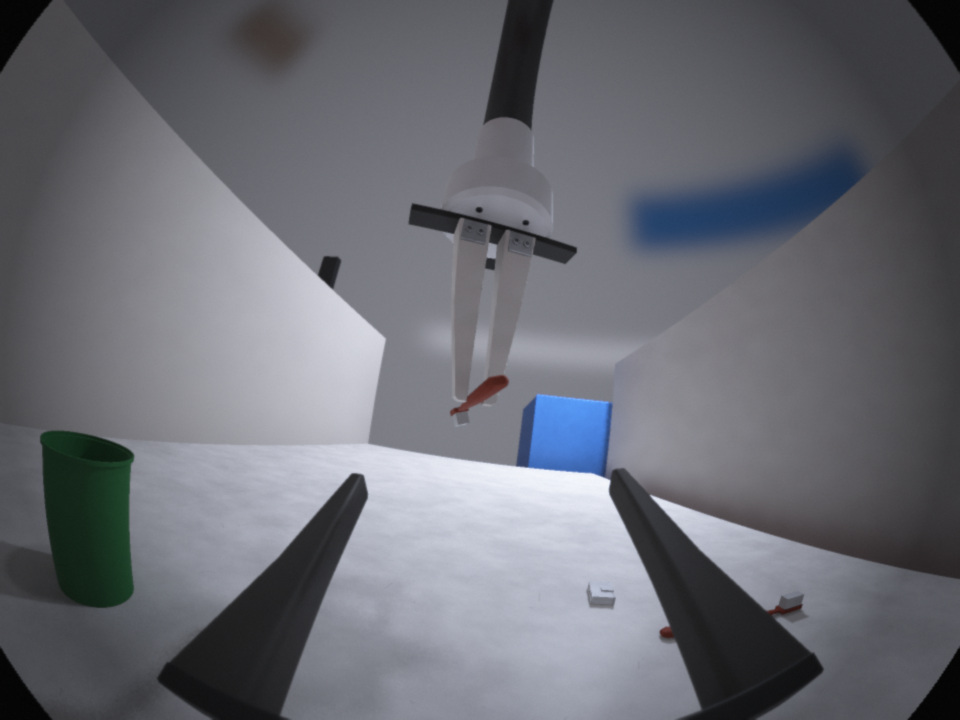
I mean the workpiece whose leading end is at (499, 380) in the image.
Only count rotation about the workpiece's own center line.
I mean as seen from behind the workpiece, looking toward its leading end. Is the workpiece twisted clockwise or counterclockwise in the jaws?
Clockwise
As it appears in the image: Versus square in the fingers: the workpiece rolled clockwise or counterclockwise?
Counterclockwise
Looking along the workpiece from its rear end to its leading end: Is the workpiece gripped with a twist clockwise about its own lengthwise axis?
Yes
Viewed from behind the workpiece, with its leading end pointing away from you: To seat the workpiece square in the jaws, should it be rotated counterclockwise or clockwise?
Counterclockwise
